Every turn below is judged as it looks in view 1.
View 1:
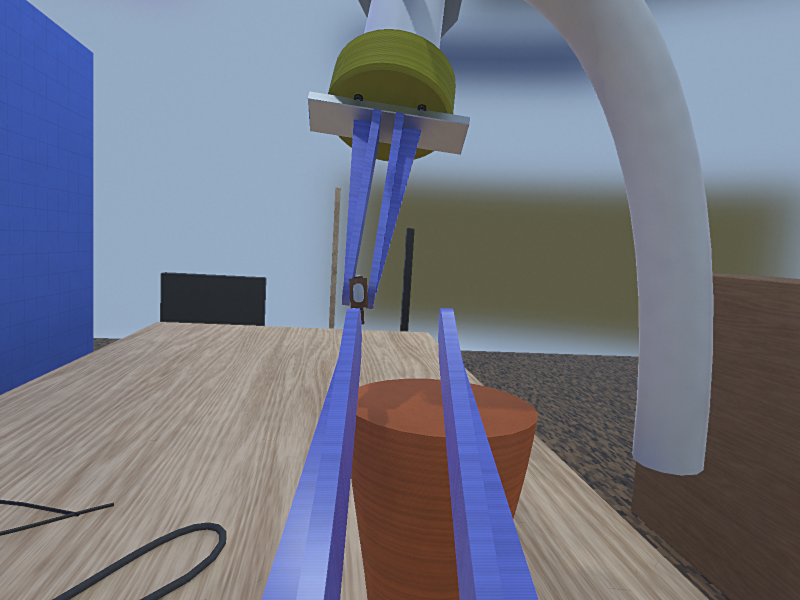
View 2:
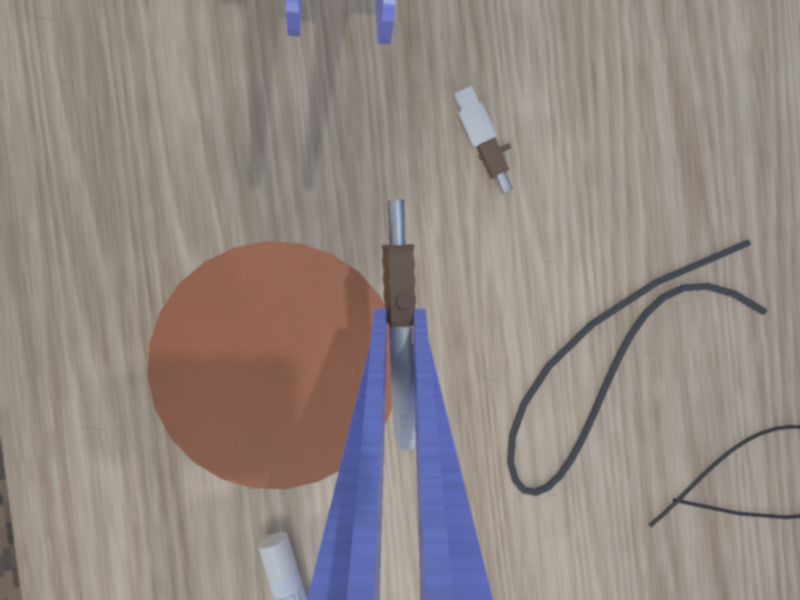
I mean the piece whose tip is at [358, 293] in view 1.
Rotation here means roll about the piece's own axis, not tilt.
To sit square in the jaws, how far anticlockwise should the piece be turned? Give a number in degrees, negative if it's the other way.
-11
